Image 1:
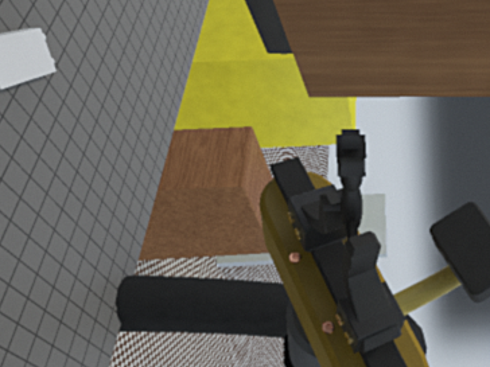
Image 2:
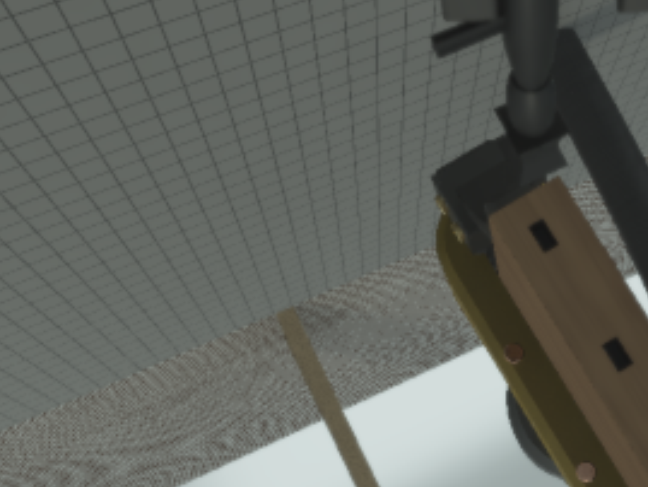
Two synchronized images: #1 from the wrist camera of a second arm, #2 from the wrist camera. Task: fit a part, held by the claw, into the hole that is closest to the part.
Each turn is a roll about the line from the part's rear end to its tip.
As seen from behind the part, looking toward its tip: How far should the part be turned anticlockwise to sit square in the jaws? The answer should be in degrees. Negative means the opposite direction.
-23

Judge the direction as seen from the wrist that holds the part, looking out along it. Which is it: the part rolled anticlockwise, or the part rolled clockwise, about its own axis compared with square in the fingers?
anticlockwise

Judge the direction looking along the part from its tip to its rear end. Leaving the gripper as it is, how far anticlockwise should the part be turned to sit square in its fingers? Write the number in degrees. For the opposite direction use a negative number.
23
